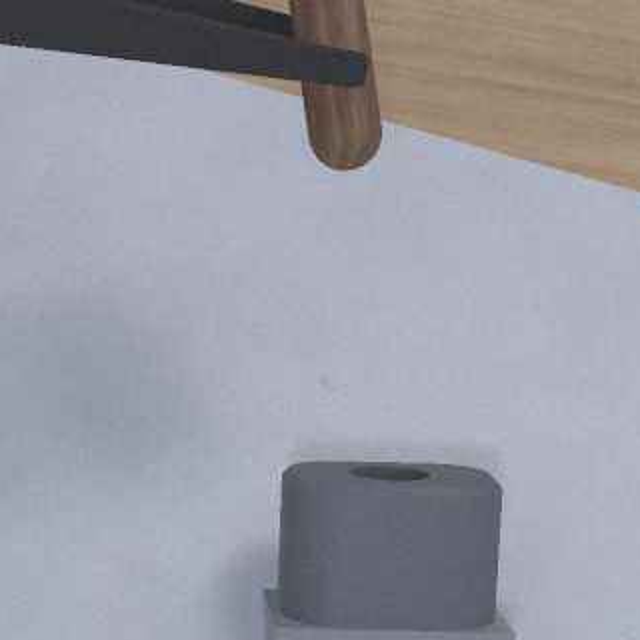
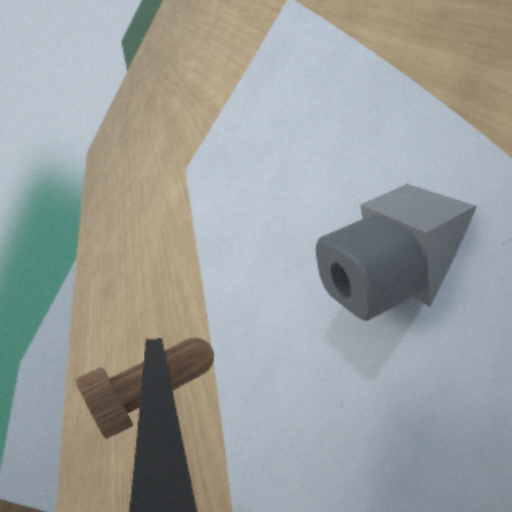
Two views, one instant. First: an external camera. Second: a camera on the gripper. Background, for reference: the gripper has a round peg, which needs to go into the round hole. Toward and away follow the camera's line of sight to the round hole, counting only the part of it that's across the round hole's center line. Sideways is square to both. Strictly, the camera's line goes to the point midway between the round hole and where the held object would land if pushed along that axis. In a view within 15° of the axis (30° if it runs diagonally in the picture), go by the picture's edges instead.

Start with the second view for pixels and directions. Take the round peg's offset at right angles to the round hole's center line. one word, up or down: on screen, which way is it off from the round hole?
down
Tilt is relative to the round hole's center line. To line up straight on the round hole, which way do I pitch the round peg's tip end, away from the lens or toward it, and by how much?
Toward the lens, 6°
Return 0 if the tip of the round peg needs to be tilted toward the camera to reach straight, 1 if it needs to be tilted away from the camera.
0
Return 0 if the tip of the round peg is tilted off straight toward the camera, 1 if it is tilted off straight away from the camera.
1
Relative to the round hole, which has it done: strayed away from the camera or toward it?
toward
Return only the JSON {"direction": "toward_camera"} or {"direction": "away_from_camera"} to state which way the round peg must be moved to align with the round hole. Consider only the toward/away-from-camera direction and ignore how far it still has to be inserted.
{"direction": "away_from_camera"}
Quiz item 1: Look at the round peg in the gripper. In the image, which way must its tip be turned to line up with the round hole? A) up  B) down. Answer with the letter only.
B
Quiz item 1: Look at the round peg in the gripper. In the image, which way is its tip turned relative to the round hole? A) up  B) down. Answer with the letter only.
A
